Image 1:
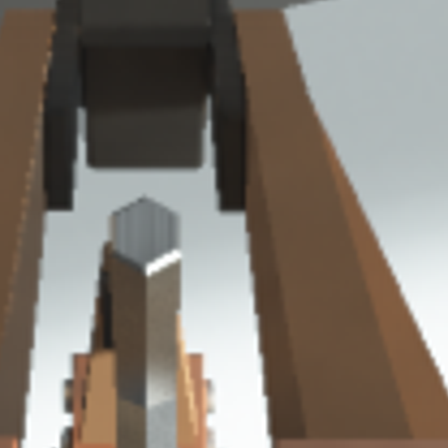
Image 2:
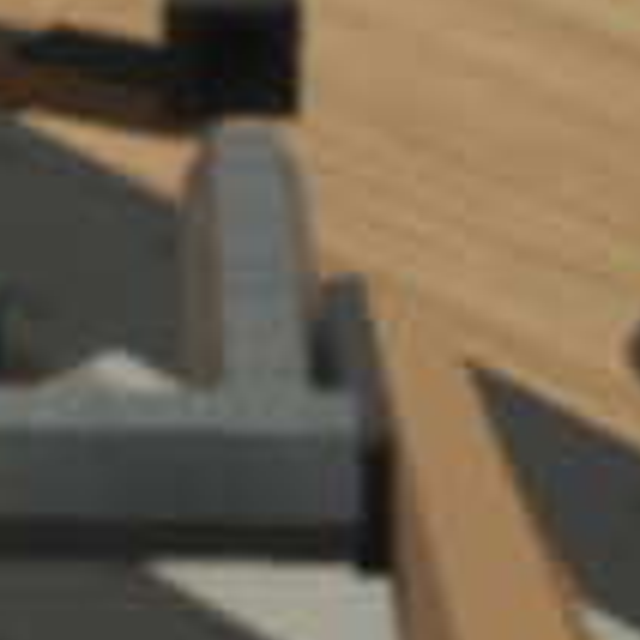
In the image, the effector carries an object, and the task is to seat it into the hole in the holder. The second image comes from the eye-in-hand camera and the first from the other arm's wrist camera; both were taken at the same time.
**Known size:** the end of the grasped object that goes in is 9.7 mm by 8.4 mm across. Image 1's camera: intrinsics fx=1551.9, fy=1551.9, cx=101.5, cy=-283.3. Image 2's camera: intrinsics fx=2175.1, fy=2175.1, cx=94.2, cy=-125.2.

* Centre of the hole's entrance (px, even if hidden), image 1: (144, 111)
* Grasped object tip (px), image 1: (145, 232)
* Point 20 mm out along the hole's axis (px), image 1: (145, 199)
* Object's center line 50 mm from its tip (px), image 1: (146, 387)
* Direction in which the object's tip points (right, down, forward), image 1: [-0.02, -0.68, -0.73]
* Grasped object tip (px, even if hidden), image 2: (241, 173)
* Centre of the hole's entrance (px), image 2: (232, 62)
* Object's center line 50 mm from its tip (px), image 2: (270, 487)
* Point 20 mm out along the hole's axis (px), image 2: (238, 136)
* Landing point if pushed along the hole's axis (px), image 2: (232, 62)
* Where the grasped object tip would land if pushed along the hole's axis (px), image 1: (144, 111)
